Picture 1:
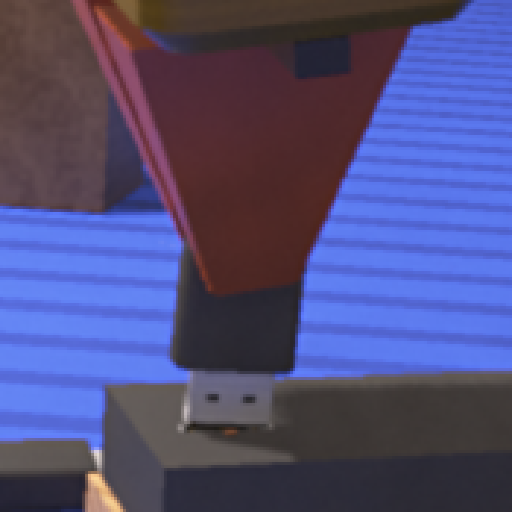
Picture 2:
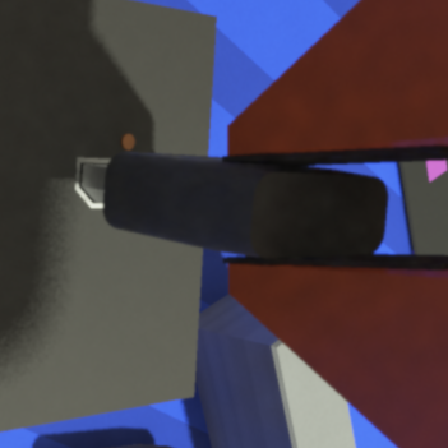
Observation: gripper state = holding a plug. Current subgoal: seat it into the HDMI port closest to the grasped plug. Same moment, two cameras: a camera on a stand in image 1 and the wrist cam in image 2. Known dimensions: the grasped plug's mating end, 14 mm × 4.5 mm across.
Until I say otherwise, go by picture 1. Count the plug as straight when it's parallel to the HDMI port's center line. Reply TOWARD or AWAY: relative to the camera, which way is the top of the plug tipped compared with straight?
AWAY
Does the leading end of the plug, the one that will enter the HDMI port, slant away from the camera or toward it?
toward
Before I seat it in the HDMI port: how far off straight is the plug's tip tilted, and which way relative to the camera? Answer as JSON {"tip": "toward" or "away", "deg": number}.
{"tip": "toward", "deg": 3}
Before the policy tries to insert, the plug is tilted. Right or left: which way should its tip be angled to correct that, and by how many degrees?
Right, 4 degrees
